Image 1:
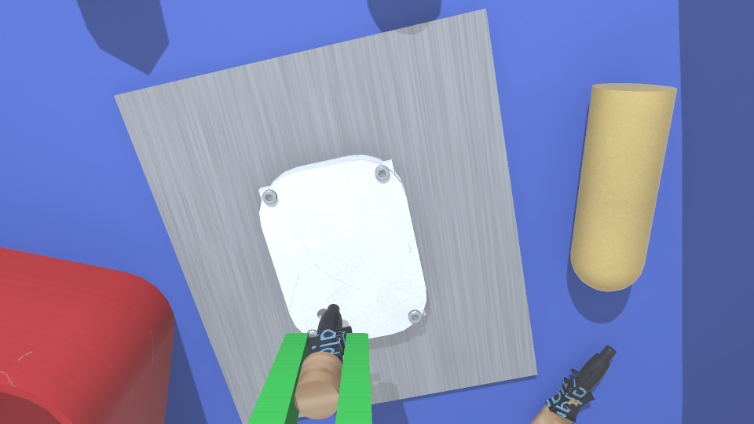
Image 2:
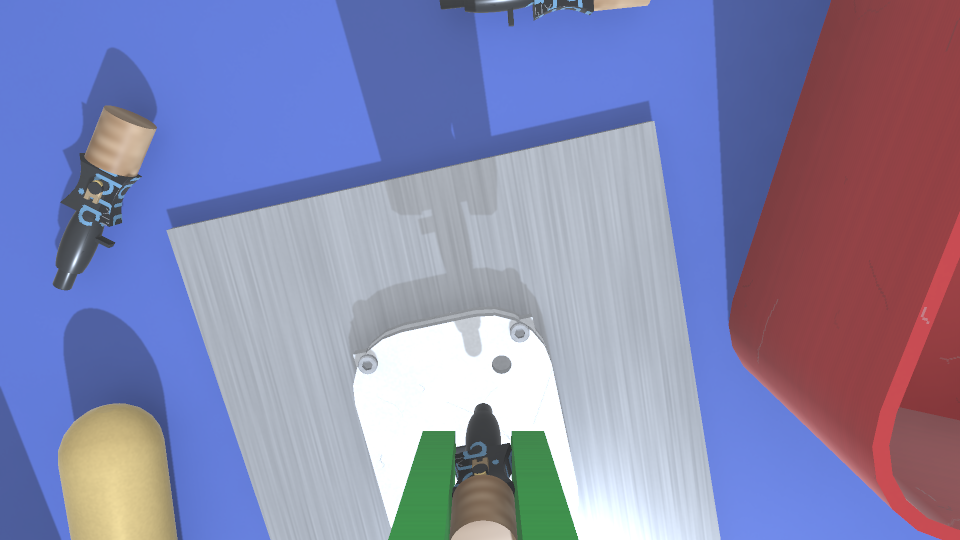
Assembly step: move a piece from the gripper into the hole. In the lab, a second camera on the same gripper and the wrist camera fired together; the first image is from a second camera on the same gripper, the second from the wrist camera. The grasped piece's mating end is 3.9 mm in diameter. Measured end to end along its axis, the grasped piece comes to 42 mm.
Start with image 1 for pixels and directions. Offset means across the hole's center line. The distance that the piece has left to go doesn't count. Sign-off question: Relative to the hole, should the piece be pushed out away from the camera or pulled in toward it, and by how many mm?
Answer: Out away from the camera, 8 mm
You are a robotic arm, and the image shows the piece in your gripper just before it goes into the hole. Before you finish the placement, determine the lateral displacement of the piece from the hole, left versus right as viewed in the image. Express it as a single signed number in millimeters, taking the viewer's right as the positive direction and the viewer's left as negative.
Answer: +3 mm
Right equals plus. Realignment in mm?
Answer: -3 mm
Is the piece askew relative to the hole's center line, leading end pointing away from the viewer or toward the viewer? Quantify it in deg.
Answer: away, 3°
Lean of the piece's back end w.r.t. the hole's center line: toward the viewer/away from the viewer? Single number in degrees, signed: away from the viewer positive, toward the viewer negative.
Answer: -3
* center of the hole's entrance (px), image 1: (323, 314)
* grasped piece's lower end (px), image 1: (333, 309)
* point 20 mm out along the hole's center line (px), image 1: (316, 351)
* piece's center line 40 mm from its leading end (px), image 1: (318, 393)
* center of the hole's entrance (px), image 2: (501, 364)
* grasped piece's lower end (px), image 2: (483, 410)
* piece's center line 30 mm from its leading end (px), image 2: (483, 498)
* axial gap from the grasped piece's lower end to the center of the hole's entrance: 8 mm
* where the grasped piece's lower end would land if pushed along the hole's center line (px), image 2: (483, 394)
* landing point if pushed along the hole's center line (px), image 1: (335, 295)
